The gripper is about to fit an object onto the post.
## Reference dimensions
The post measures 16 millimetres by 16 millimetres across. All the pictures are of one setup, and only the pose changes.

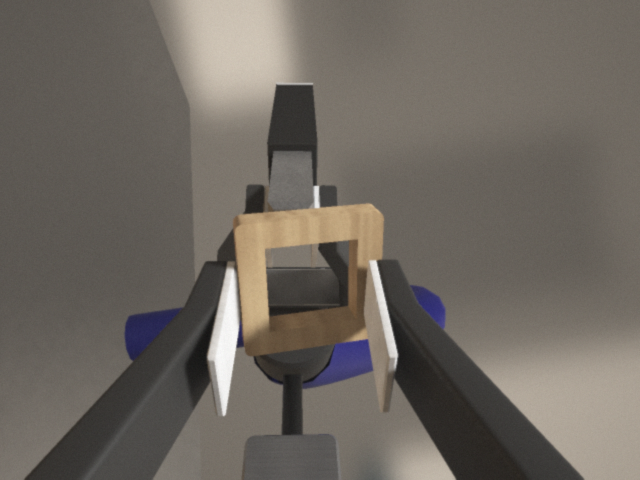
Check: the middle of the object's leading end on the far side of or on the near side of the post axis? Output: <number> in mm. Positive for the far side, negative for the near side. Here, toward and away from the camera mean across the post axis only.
0
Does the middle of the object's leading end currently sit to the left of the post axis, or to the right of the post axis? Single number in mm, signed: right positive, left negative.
+5
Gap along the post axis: 29 mm

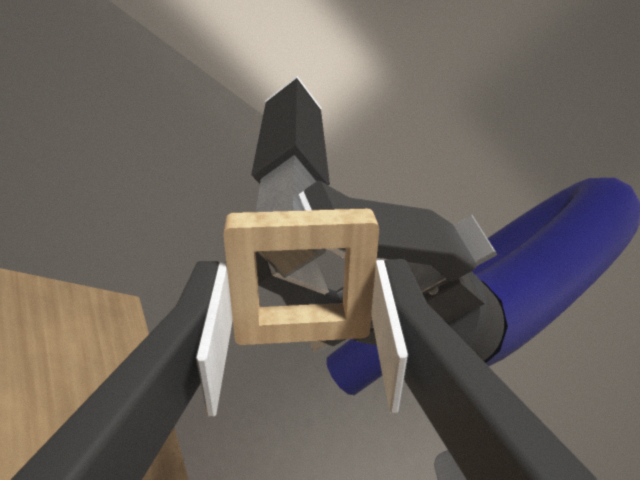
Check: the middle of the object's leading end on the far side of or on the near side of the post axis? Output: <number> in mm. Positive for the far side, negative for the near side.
+5
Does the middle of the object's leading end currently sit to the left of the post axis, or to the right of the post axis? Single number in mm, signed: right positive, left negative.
+4
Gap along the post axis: 2 mm

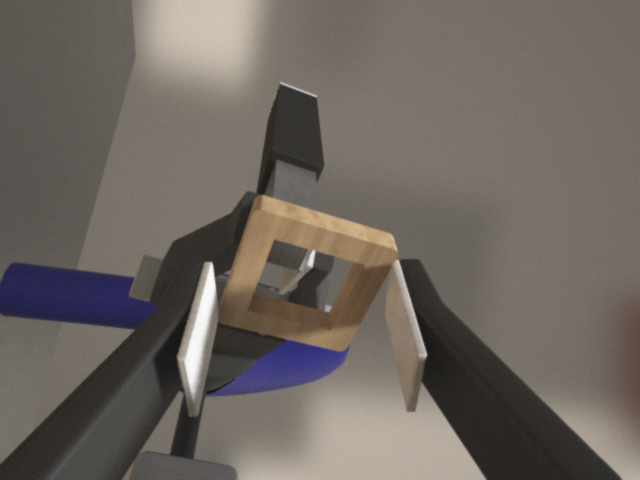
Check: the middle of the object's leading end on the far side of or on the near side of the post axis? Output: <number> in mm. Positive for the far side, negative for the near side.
+1
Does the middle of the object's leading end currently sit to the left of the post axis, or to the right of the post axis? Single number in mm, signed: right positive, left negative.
+5
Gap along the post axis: 9 mm

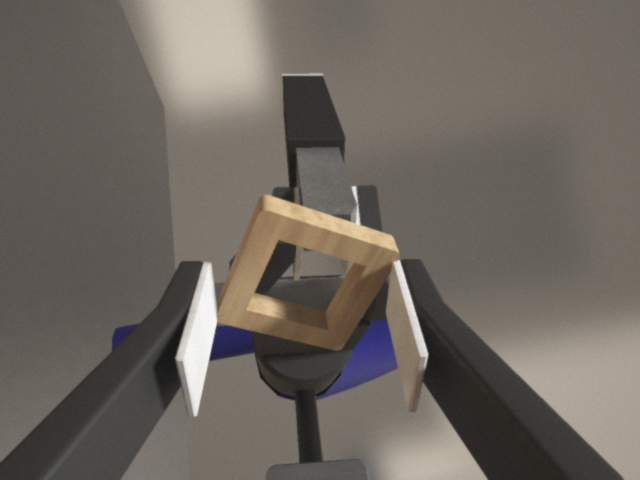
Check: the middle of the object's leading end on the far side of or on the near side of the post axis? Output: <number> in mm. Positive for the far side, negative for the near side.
+8
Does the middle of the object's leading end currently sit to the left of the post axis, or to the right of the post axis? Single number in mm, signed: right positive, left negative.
-10
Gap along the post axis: 6 mm

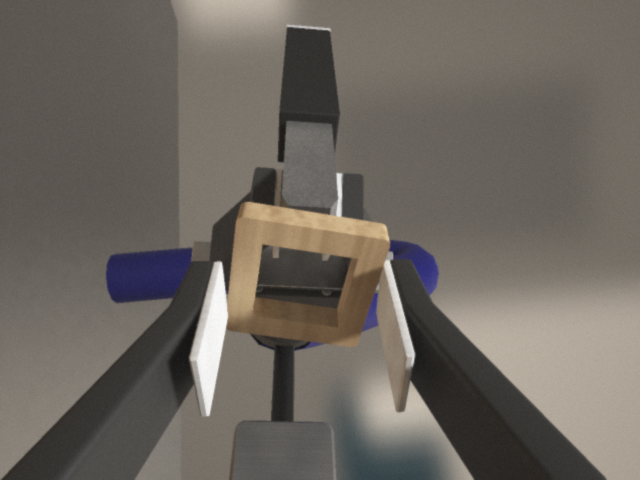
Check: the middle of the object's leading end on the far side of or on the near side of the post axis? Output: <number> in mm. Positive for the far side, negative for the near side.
+14
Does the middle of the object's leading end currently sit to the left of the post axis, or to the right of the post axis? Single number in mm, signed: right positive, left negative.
-1
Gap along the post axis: 6 mm

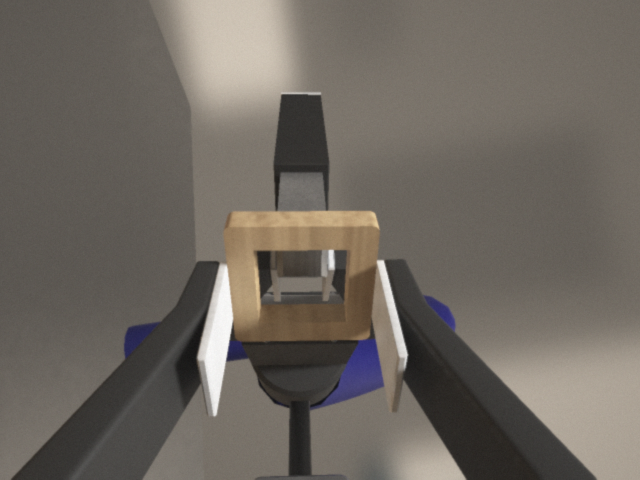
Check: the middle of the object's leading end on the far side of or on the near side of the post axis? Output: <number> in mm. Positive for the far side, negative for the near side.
0
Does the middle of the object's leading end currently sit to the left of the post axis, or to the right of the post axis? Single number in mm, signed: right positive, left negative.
0
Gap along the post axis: 5 mm

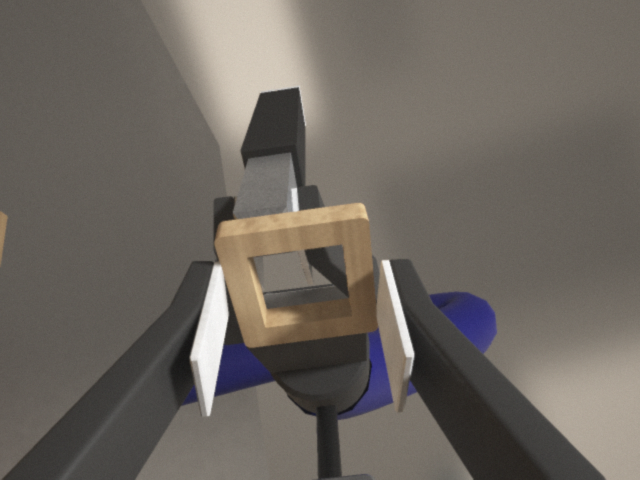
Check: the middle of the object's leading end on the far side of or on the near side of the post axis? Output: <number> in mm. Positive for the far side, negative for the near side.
+9
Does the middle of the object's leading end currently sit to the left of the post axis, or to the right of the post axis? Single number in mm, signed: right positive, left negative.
+12
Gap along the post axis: 4 mm
